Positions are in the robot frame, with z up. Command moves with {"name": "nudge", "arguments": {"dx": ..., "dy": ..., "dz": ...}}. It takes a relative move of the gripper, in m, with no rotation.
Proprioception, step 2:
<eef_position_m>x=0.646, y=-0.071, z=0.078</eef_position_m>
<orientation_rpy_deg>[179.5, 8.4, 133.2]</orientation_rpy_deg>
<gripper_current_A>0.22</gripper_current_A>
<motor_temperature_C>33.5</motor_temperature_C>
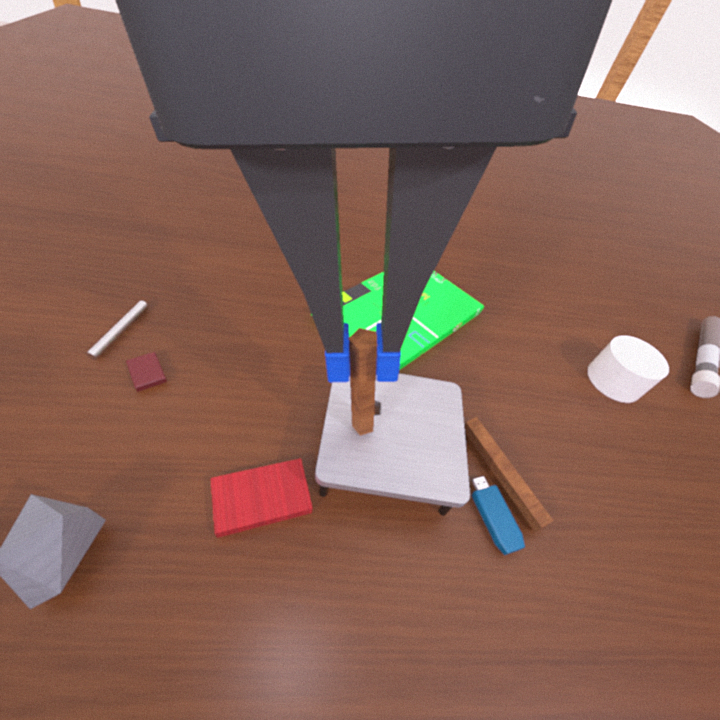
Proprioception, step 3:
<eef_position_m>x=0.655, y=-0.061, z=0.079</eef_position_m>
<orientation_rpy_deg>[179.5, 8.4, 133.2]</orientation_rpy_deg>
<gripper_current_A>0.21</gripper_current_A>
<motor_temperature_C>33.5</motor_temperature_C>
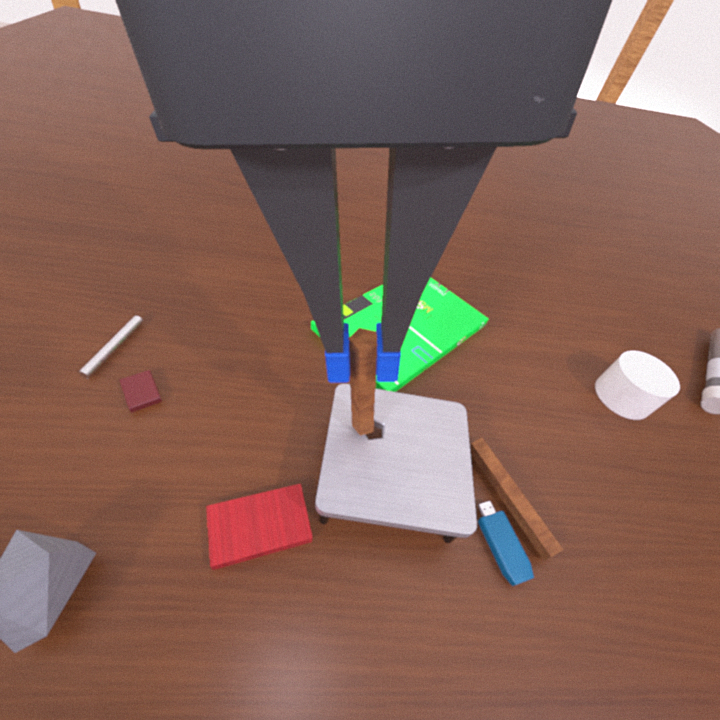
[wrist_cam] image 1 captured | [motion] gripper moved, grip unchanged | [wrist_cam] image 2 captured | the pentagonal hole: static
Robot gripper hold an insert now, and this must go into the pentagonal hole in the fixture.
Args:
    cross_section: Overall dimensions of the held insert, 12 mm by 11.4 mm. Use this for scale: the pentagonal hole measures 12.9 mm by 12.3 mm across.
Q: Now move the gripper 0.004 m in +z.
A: {"name": "nudge", "arguments": {"dx": 0.000, "dy": 0.000, "dz": 0.004}}
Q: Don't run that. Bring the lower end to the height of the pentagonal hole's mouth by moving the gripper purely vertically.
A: {"name": "nudge", "arguments": {"dx": 0.000, "dy": 0.000, "dz": -0.002}}
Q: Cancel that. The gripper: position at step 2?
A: x=0.646, y=-0.071, z=0.078
